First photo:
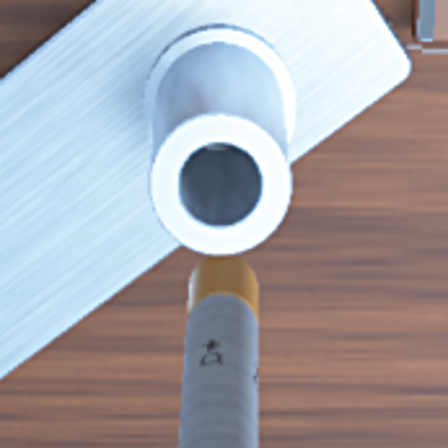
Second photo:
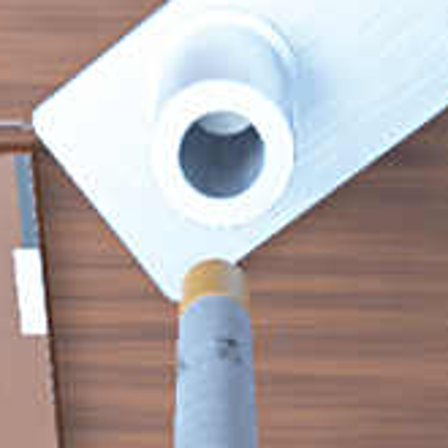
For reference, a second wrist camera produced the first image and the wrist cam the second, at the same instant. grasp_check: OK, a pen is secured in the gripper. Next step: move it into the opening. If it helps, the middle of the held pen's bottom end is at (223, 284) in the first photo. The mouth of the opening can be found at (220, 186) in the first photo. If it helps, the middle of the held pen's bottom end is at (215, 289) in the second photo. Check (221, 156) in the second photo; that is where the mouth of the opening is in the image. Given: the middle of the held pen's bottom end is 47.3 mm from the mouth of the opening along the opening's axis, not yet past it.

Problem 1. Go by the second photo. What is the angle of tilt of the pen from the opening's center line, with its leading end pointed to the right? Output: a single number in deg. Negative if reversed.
-1
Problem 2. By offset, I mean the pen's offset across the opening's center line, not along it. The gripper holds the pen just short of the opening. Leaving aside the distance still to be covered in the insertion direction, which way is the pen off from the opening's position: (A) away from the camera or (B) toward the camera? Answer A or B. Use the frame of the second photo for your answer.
A
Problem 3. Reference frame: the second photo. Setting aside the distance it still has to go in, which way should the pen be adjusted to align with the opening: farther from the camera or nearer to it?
Nearer
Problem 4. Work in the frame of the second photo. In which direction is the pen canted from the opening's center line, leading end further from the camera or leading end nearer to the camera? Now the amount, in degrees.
0°
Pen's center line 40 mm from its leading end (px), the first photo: (218, 420)
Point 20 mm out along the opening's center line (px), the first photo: (220, 234)
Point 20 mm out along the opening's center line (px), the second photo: (220, 196)
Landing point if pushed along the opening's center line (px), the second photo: (219, 181)
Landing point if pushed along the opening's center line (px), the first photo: (222, 162)
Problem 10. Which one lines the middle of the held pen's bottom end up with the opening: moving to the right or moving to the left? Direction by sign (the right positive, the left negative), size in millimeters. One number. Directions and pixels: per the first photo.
-0.4
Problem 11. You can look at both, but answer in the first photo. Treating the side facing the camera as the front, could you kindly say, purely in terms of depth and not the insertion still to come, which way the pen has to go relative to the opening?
Toward the back
